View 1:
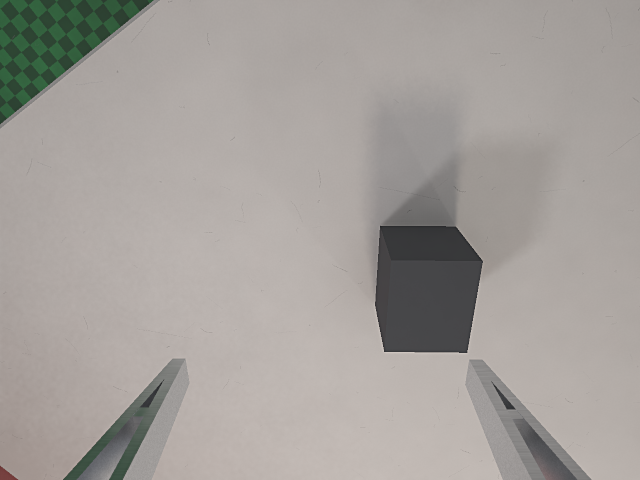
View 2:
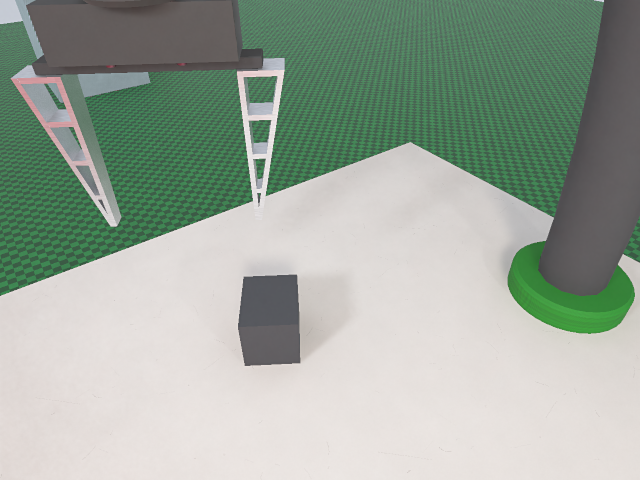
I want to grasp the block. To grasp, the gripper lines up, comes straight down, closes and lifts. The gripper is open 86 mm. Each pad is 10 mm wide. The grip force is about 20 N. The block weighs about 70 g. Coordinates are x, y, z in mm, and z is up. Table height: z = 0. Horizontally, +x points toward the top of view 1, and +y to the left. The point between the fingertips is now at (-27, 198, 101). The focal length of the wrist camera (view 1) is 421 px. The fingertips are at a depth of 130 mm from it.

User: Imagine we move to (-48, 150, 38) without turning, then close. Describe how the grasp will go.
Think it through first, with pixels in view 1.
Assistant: Open fingertips: (336, 315) and (522, 315)
Their height above the table: 38 mm
Way in: clear.
The fingers overlap it by 3 mm from their tips.
Width at the pads: 38 mm
Once gripped, the pads press on it head-on.
Weight: about 70 g
Center of mass: (421, 286), 6 mm horizontally from the middle of where it's gripped
The pads can hold that.
Answer: It's held firmly, and lifts cleanly.

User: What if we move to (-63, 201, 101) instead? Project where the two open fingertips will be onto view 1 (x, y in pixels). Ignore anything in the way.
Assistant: (191, 454) and (443, 455)
